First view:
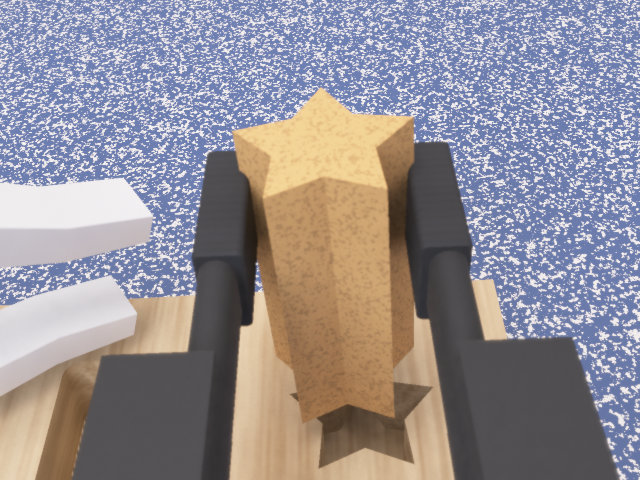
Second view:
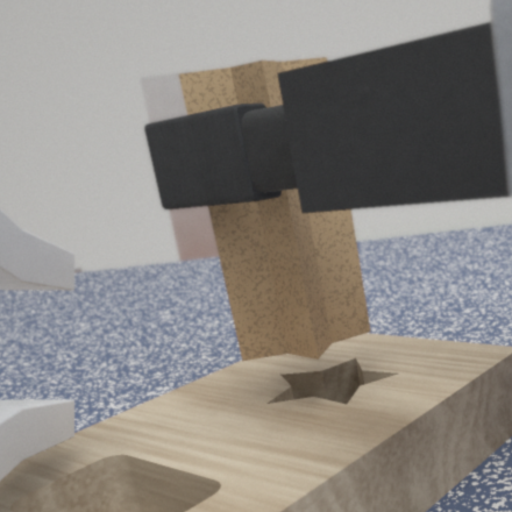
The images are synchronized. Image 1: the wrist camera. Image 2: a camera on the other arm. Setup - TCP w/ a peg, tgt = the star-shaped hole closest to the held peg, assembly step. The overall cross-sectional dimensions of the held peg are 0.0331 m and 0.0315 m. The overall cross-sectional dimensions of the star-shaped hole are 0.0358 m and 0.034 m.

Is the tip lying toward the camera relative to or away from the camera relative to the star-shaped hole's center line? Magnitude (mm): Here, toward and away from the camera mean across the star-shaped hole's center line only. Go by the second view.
Toward, 0.2 mm
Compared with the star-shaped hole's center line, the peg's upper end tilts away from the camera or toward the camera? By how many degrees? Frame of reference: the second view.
Toward, 1 degree
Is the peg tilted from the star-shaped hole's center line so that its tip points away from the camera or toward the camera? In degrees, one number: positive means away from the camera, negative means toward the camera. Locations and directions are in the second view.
1
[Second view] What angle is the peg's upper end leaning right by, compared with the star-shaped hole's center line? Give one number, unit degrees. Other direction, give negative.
-1
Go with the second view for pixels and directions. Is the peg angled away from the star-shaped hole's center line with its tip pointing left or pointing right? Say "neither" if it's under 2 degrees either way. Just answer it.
neither
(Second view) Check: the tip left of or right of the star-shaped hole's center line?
Left
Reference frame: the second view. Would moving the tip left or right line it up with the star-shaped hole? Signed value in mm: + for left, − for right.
-4.8
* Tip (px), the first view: [345, 369]
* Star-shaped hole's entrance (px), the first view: [362, 410]
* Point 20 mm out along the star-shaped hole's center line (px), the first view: [360, 359]
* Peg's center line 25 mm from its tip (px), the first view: [338, 298]
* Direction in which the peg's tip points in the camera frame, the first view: [0.09, 0.72, 0.69]
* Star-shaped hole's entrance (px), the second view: [330, 381]
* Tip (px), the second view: [304, 340]
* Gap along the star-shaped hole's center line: 12.4 mm
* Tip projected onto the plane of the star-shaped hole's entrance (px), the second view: [311, 385]
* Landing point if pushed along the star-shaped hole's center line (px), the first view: [347, 399]
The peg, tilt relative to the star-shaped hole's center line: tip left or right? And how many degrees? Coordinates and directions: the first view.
Right, 1 degree
